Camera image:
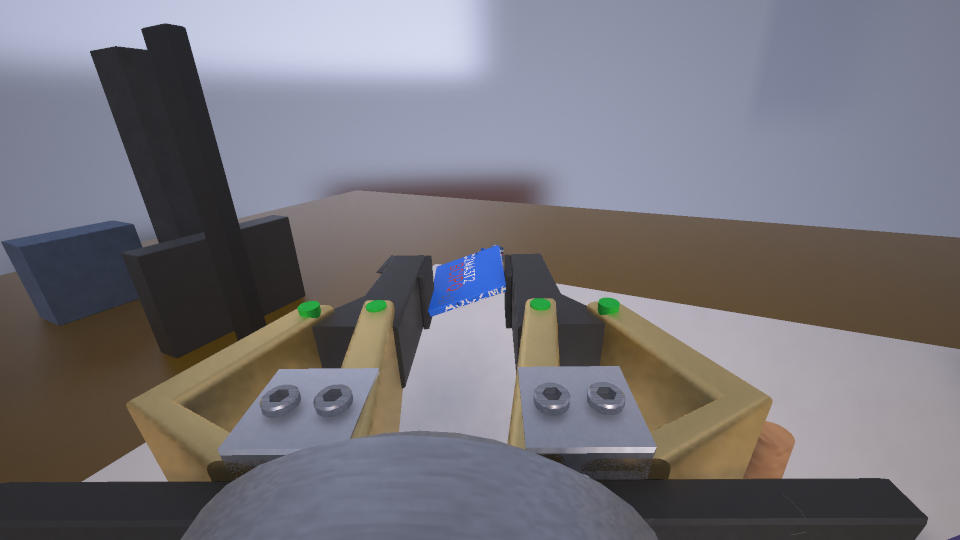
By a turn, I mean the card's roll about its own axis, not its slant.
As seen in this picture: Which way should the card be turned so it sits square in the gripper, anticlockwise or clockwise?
Clockwise
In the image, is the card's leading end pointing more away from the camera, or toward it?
Away
